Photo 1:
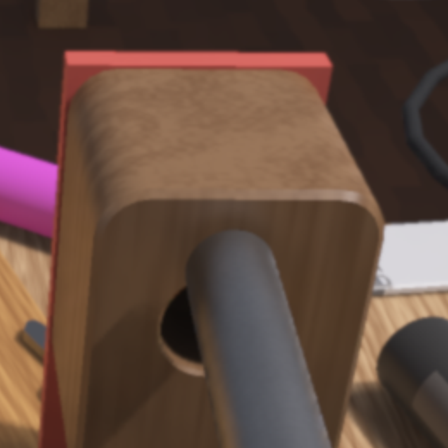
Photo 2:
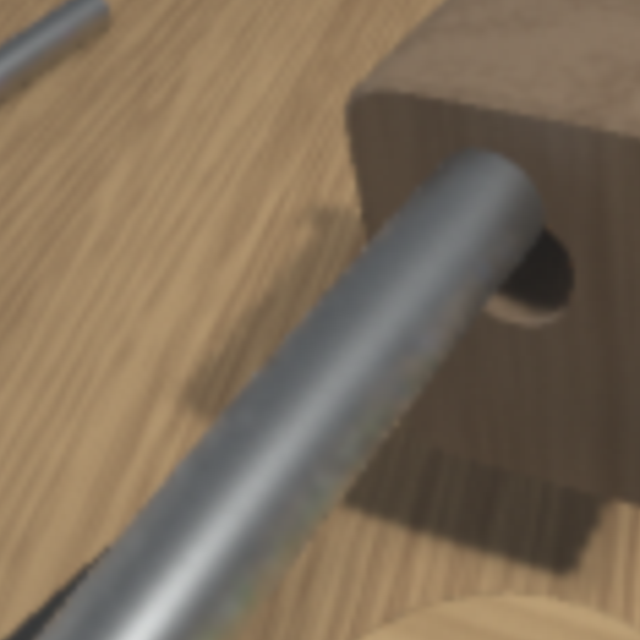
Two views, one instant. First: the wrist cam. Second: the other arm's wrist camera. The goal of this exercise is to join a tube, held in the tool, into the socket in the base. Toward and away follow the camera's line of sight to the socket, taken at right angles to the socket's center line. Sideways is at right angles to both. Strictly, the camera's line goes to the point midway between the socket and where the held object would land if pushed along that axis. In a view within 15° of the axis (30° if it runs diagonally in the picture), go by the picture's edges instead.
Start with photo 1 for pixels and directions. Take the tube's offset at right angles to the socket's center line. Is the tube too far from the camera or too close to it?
Too close to the camera, by 9.4 mm.
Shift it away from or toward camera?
Away
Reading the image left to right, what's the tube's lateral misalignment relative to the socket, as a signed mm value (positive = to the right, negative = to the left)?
+4.3 mm
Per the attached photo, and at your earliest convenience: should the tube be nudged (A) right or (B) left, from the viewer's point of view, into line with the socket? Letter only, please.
B
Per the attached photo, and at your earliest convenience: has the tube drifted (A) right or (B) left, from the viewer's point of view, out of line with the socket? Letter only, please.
A
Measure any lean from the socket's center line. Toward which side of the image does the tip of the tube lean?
Right
